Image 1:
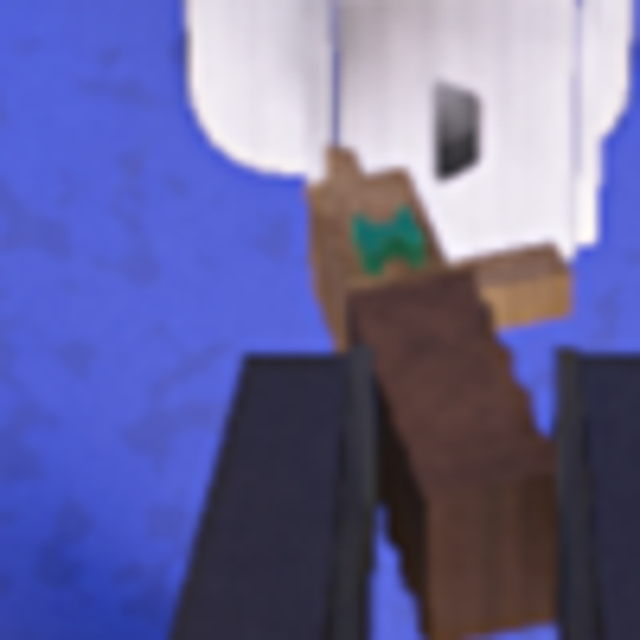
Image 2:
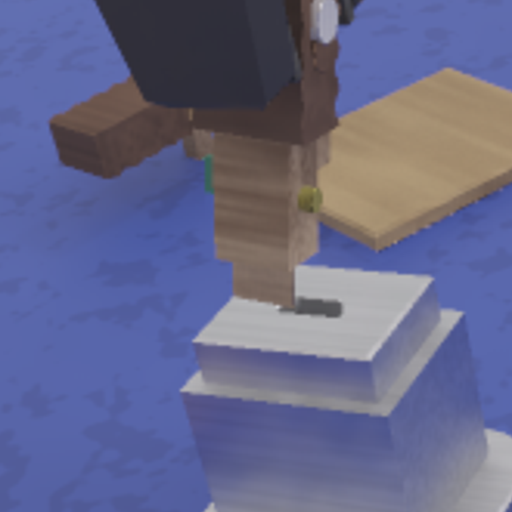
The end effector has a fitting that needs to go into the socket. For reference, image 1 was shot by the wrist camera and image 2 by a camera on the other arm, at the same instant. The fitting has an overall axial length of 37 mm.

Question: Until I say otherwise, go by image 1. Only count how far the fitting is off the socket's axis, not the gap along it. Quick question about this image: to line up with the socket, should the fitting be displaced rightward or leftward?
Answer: It should be displaced rightward.
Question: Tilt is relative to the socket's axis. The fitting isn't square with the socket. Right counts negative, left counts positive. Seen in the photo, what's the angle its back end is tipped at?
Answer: -12.3°
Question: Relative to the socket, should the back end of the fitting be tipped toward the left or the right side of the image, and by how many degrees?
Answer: Toward the left side, 12.3 degrees
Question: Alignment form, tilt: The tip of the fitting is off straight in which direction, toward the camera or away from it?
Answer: The tip is off straight by 7.0° toward the camera.
